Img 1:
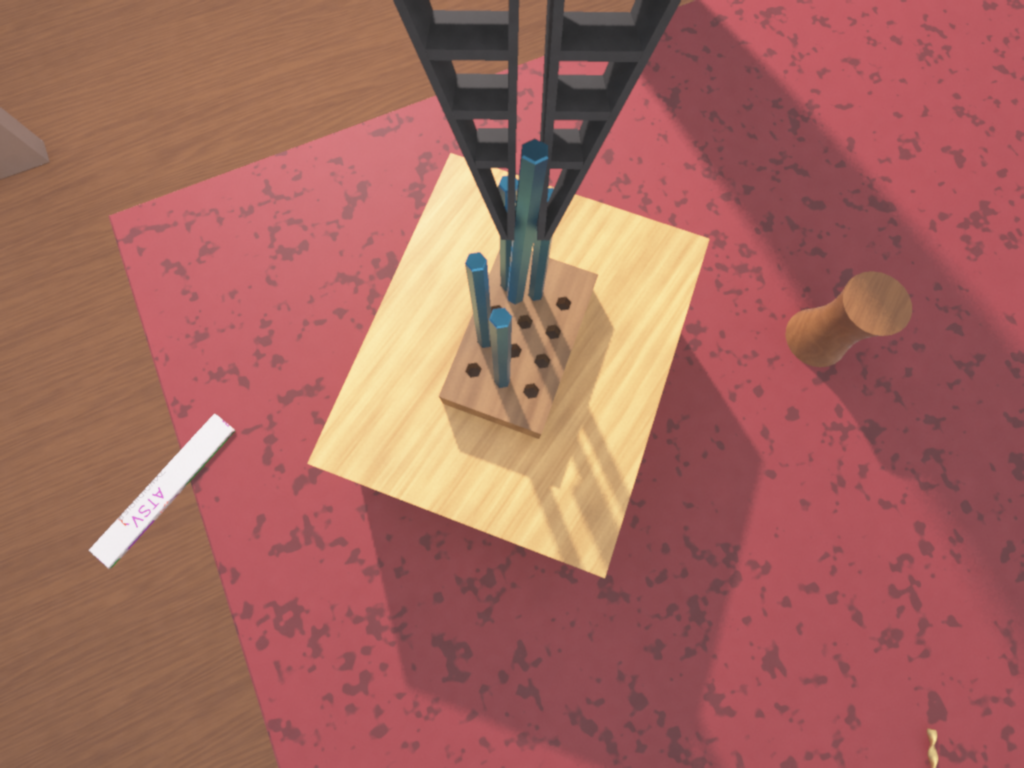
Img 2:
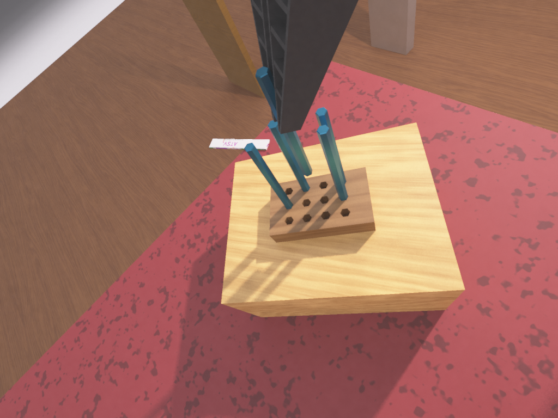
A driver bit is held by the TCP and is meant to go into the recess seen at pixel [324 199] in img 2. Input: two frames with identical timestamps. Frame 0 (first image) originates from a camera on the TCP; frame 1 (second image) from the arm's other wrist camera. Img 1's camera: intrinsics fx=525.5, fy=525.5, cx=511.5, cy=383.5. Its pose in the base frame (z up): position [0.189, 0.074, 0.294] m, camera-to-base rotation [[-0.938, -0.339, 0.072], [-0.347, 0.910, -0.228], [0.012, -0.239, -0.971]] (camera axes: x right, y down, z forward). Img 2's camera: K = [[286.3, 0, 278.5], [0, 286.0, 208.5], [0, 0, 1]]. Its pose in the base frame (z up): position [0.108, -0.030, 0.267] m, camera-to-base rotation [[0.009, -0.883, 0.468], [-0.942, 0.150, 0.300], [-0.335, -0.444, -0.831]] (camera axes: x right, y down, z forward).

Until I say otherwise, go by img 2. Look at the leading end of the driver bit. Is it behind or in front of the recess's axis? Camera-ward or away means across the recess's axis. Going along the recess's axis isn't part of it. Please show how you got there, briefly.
Img 2: tip at [308, 172], recess at [324, 199]
Img 1: tip at [515, 296], recess at [524, 321]
Let g be the gap along the axis, d the offset away from img 2's camera, and s the offset to the right in img 2
s ≈ -2.6 mm
In img 2 it looks 19.8 mm out along the axis: 0.51 g + 0.86 d + 0.01 s = 19.8
In img 1 it looks -4.3 mm across the axis (right is positive): -1.0 d - 0.04 s = -4.3
Solving: g = 31.4 mm, d = 4.4 mm
Answer: Behind

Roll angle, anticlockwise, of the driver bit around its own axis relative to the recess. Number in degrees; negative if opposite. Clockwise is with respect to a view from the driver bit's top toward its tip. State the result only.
+20

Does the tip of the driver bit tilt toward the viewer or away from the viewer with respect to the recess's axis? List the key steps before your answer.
If it were straight, the driver bit would be seen about 37° from end-on
It's seen about 35° from end-on
Its top leans 37 - 35 = 2° toward the viewer, so its tip points away from the viewer
Answer: Away

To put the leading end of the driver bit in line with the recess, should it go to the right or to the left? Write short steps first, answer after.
Tip at [308, 172], recess at [324, 199]
Gap along the axis ≈ 31.3 mm
Pushed straight in, it lands at [319, 196]
Its miss has a component of 3.7 px to the left
Scale that way ≈ 1.42 px/mm
Offset = 3.7 / 1.42 = 2.6 mm
Answer: Right
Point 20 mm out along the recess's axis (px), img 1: [526, 303]
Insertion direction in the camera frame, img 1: [-0.01, 0.24, 0.97]
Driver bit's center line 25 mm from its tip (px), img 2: [297, 149]
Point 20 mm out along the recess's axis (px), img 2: [318, 185]
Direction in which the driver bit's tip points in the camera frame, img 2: [0.32, 0.41, 0.85]
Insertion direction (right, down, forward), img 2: [0.34, 0.44, 0.83]
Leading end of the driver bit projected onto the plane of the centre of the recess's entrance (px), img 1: [513, 327]
